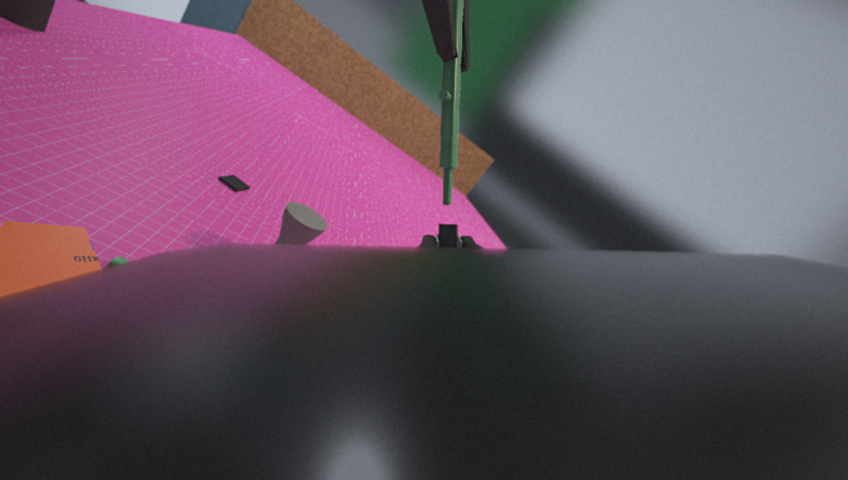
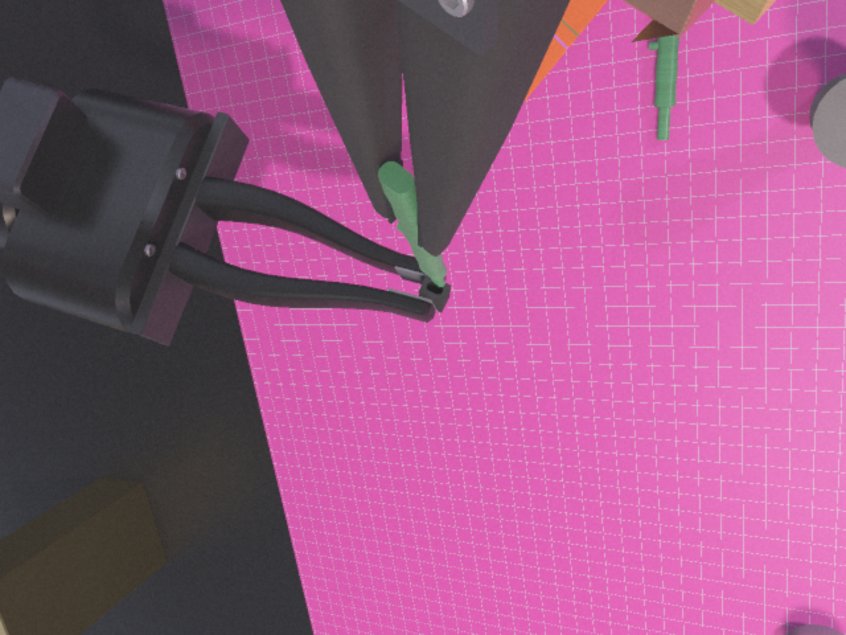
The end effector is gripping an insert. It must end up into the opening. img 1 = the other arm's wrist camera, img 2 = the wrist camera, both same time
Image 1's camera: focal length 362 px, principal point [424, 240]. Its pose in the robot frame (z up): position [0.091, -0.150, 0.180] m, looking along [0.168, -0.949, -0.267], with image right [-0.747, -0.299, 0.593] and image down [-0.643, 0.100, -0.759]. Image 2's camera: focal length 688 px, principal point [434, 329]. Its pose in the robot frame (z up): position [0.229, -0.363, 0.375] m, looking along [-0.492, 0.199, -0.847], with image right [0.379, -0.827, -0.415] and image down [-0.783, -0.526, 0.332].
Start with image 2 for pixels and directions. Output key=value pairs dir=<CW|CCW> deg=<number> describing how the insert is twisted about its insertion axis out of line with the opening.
dir=CW deg=14

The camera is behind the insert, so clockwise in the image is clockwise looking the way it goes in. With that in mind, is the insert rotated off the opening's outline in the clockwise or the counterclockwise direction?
It's rotated off in the clockwise direction.

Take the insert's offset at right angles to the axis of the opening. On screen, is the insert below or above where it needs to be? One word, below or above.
above

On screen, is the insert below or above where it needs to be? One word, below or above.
above

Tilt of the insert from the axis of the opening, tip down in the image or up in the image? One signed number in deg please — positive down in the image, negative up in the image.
3

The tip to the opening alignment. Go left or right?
left

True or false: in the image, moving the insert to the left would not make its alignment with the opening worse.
True
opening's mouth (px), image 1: [448, 224]
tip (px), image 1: [447, 205]
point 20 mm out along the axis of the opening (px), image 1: [450, 178]
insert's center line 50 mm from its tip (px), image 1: [451, 85]
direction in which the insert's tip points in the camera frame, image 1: [-0.03, 0.99, 0.13]
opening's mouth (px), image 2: [434, 288]
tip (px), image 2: [438, 281]
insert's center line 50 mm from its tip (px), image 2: [419, 234]
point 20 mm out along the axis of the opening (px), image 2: [435, 275]
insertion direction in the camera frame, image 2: [0.00, 0.15, 0.99]
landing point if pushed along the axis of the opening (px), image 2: [438, 286]
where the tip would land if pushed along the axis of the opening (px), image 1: [446, 224]
